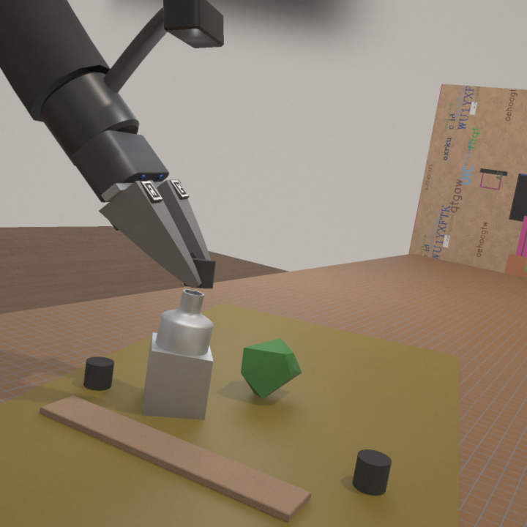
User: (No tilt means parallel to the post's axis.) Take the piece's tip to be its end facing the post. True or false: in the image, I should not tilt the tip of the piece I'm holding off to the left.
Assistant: False
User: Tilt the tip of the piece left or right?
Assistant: Left
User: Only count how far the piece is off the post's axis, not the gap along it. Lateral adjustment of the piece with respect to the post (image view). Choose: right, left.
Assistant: Left
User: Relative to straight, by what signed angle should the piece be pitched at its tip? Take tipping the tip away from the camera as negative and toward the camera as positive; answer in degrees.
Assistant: -6°
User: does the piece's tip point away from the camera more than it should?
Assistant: no
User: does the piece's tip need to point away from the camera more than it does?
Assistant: yes
